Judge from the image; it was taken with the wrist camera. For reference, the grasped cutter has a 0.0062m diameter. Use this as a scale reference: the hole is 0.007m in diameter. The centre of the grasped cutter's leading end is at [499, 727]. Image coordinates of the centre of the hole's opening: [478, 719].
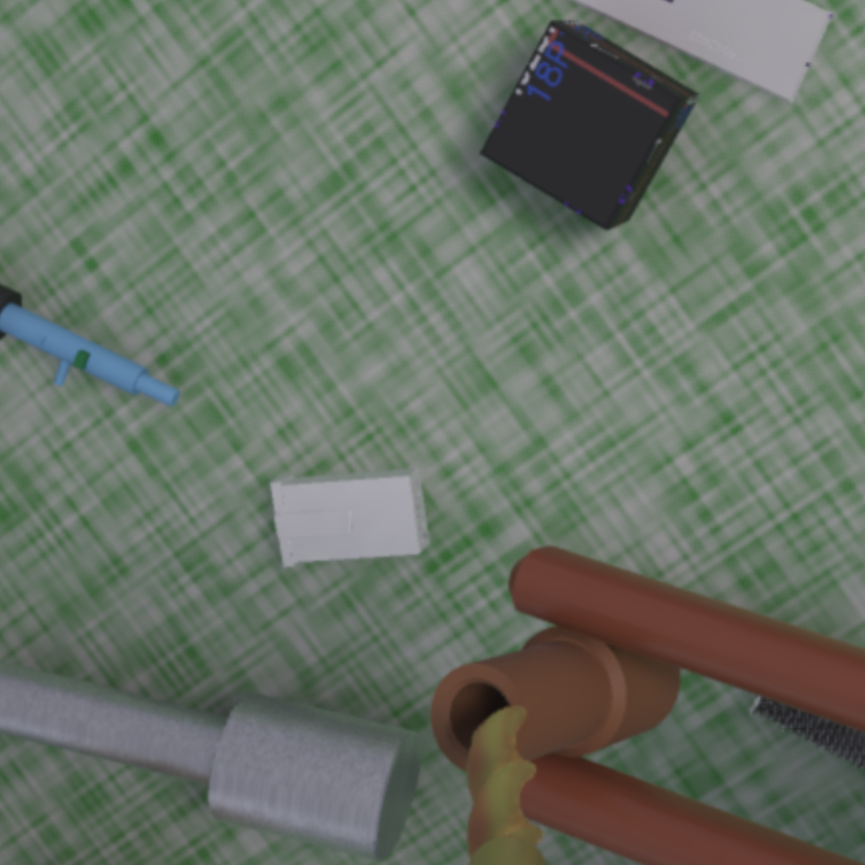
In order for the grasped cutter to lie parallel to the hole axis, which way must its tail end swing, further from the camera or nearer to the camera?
further
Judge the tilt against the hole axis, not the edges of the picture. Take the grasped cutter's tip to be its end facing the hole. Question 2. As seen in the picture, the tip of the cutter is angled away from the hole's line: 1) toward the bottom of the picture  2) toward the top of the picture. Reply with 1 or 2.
2
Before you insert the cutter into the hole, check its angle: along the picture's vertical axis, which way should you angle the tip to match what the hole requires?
Down
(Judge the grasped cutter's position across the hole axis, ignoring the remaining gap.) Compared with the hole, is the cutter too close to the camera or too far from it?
Too close
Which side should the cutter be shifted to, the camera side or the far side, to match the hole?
The far side, 2.8 mm.
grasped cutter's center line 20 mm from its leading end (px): [503, 801]
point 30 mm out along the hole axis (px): [289, 779]
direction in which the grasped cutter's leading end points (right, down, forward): [-0.10, -0.16, 0.98]
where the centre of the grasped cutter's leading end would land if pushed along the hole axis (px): [506, 724]
